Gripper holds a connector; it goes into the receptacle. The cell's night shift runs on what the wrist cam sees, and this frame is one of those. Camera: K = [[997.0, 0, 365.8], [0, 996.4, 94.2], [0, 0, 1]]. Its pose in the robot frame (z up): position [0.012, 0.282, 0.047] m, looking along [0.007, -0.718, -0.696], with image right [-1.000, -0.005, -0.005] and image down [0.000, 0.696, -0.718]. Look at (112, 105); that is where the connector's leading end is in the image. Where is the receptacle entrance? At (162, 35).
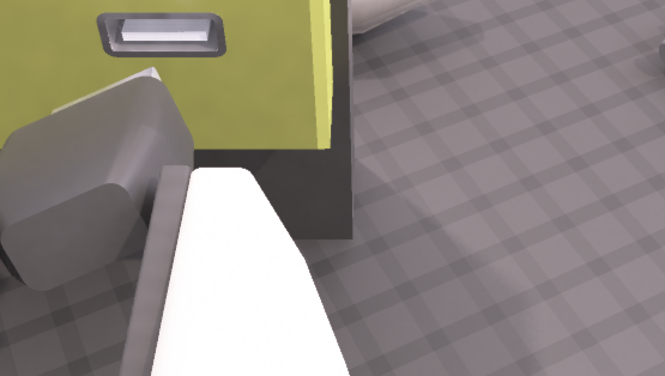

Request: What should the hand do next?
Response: Swing the connector's back end 27° away from the viewer, pivoting on its tip. Twist it 20° clockwise, as seen from its back end. Shift the connector 3.4 mm to the right and 3.7 mm toward the viewer. Then push it straight in.

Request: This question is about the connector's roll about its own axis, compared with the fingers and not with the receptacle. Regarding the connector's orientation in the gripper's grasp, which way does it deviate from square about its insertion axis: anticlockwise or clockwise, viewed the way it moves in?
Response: Anticlockwise

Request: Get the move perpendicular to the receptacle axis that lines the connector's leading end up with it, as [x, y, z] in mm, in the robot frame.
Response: [-4.4, 0.0, 2.4]

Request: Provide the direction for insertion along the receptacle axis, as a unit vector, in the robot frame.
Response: [0.00, -1.00, 0.00]

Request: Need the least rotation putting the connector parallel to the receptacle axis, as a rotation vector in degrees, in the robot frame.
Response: [-26, 0, -9]

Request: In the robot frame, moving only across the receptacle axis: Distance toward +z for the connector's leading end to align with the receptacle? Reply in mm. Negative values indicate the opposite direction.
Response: 2.4

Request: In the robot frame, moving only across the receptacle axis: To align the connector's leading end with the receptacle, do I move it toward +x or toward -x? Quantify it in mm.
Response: 4.4 mm -x
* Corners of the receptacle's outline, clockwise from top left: (104, 18), (214, 18), (218, 50), (112, 50)
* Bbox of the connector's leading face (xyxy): [51, 65, 172, 145]
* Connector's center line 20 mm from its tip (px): (92, 177)
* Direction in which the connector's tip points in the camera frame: [-0.15, -0.31, 0.94]
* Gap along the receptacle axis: 8.9 mm
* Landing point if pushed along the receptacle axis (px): (126, 50)
